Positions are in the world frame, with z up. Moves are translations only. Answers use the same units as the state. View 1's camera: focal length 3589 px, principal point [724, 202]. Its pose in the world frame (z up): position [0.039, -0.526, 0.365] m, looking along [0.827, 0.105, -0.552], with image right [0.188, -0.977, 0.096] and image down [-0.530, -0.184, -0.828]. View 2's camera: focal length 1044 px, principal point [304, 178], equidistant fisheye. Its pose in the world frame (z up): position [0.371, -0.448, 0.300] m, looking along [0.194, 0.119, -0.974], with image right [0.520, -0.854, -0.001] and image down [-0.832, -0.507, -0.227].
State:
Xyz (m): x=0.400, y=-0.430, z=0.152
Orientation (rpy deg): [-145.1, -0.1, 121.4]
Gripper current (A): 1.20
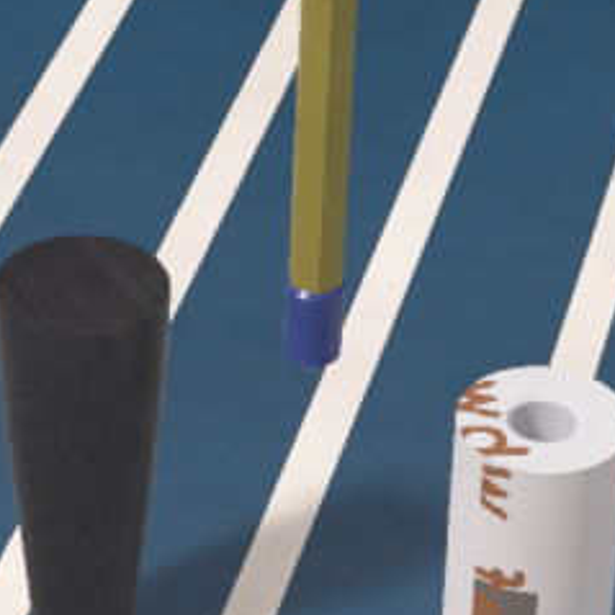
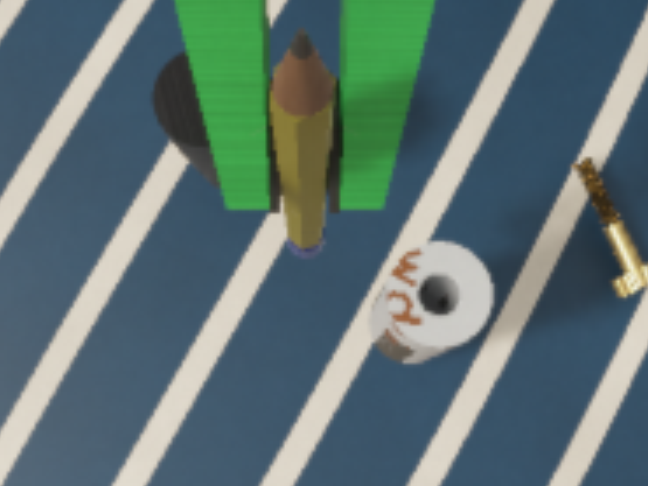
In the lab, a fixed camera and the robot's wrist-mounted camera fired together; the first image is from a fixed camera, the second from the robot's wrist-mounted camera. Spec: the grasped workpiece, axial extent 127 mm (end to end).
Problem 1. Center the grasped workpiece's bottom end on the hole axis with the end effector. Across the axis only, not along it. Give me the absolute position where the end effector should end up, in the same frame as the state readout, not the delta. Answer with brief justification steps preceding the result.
Now at x=0.400, y=-0.430, z=0.152
Move by x=0.006, y=-0.030, z=0.000
x: 0.400 + 0.006 = 0.406
y: -0.430 - 0.030 = -0.460
z: 0.152 + 0.000 = 0.152
Answer: x=0.406, y=-0.460, z=0.152

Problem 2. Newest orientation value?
[-145.1, -0.1, 121.4]
